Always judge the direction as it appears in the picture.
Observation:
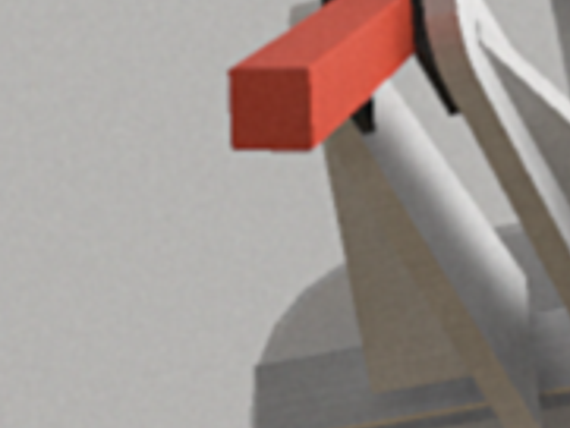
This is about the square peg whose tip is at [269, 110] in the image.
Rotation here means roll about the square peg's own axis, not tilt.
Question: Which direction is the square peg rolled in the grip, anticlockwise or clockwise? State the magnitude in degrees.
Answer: clockwise, 12°
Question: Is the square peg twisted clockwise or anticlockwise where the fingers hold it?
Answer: clockwise
